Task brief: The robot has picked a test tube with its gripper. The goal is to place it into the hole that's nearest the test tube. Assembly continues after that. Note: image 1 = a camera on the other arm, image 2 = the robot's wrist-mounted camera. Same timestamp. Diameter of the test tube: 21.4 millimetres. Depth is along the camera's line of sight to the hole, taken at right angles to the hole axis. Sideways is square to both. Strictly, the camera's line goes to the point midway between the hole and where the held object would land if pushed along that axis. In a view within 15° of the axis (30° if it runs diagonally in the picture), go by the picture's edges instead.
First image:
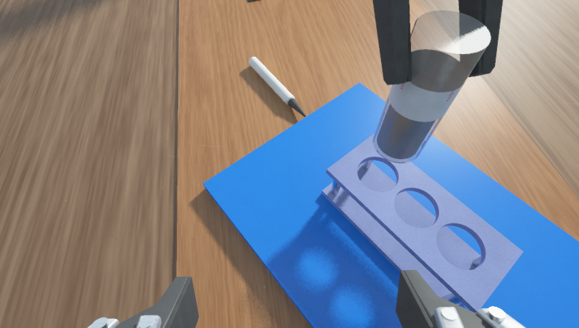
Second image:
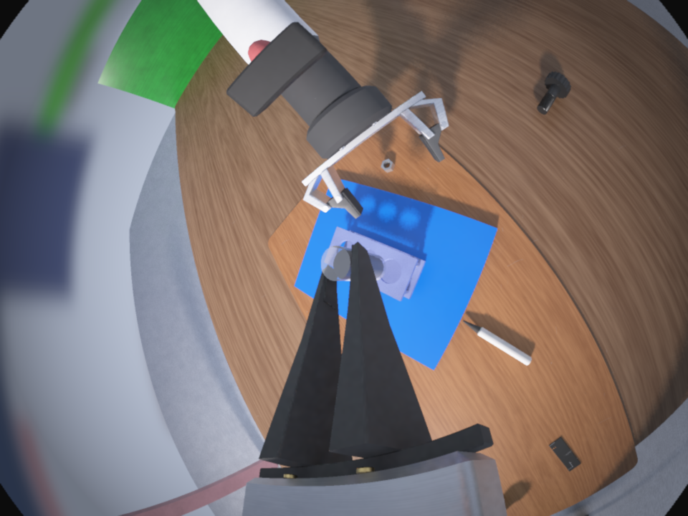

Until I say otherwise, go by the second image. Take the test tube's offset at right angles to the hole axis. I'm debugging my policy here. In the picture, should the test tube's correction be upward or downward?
Downward

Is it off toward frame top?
Yes

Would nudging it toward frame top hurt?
Yes

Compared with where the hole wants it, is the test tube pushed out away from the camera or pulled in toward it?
Pushed out
